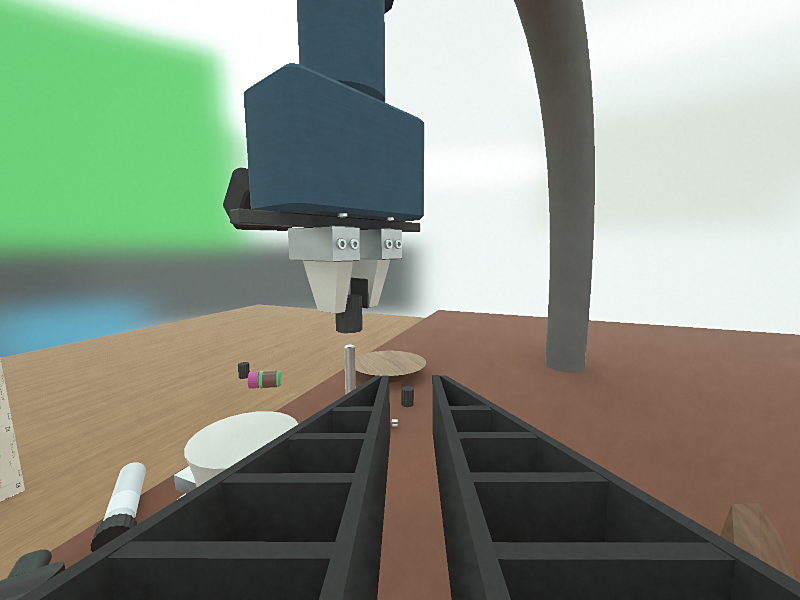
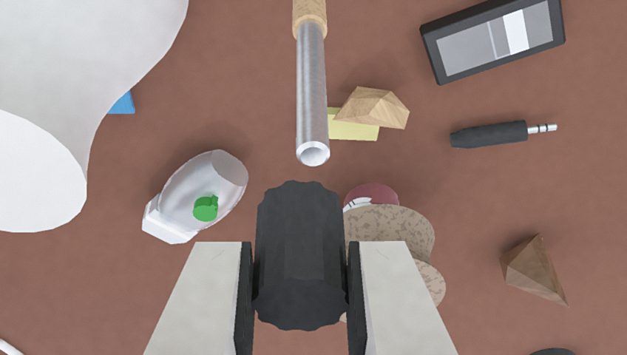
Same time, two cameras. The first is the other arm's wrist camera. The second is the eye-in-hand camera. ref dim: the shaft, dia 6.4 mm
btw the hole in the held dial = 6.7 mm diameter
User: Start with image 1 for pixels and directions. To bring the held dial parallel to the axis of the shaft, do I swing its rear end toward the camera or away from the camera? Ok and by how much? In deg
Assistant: 0 degrees
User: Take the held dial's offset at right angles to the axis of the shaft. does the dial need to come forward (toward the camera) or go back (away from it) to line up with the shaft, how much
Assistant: back, 4.0 mm
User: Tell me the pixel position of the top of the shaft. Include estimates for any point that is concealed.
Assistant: (349, 345)
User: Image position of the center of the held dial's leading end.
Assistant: (349, 330)
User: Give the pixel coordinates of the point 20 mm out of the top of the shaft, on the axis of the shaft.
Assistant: (348, 312)
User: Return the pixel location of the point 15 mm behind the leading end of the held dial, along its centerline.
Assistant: (348, 304)
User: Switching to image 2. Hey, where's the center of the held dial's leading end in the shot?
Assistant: (300, 209)
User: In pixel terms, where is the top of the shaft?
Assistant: (313, 156)
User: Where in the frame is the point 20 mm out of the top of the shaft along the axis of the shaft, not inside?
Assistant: (315, 239)
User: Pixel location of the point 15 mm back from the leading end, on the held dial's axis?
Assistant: (300, 278)
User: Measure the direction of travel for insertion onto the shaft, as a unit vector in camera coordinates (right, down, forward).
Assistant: [-0.01, -0.71, 0.70]
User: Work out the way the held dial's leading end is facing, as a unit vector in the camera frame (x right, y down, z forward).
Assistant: [-0.01, -0.71, 0.70]
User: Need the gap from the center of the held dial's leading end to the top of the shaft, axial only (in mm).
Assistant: 10.5
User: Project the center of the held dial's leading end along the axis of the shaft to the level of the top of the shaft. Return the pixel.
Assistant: (300, 168)
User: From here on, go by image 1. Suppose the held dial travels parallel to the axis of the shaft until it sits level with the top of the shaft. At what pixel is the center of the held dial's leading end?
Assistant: (349, 347)
